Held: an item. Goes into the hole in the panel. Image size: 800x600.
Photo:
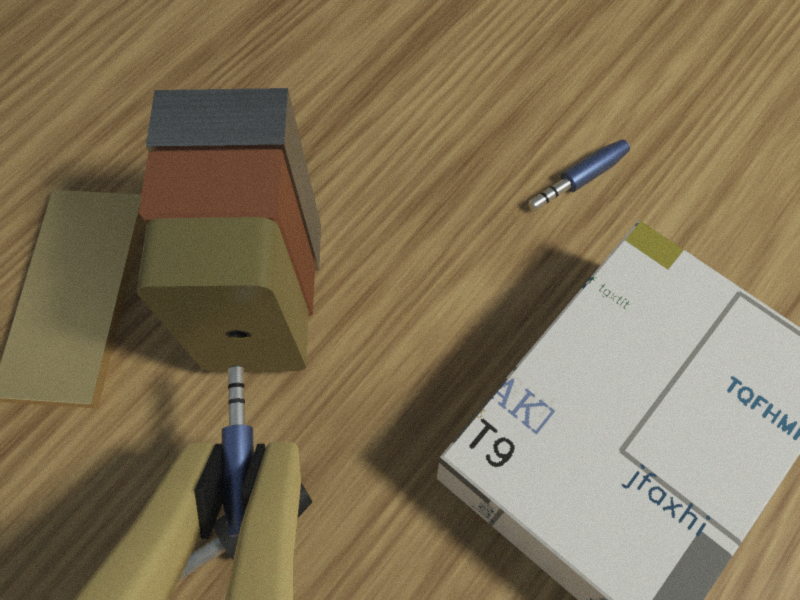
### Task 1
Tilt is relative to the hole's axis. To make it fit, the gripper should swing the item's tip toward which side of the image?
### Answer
Right
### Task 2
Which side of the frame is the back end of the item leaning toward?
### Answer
Right
